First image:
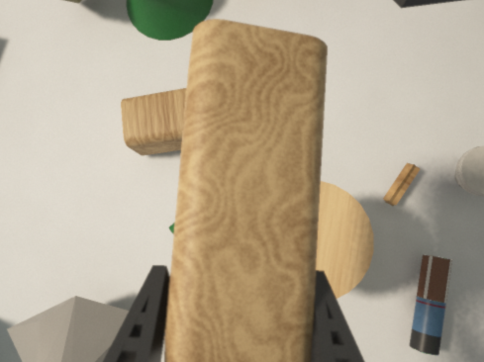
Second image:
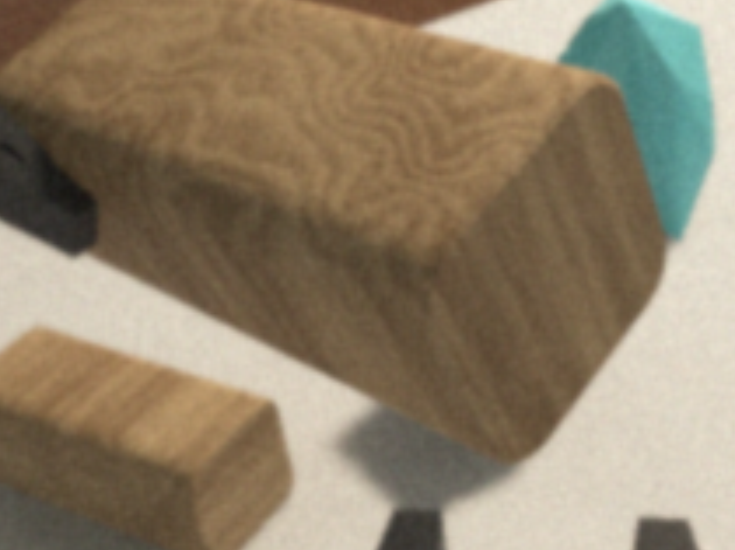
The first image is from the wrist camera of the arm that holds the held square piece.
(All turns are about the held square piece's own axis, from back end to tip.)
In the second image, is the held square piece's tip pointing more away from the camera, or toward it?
Toward
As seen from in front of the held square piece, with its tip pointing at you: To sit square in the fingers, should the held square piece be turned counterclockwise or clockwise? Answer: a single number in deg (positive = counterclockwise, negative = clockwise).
-12
